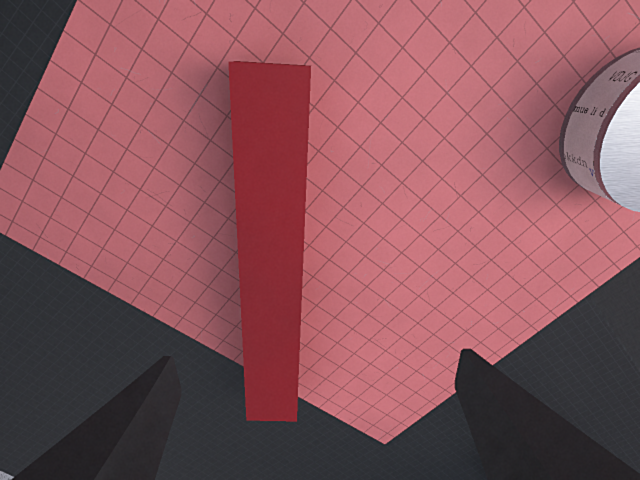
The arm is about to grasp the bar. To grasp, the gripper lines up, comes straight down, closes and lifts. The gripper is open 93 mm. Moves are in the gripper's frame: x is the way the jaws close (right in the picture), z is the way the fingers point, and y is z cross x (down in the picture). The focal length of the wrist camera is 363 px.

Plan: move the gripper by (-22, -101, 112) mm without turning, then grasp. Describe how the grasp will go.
A finger catches its edge, and pushes it aside.

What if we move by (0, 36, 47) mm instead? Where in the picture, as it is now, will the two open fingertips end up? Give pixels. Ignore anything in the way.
(223, 354) and (411, 349)

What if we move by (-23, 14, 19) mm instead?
(140, 363) and (376, 357)
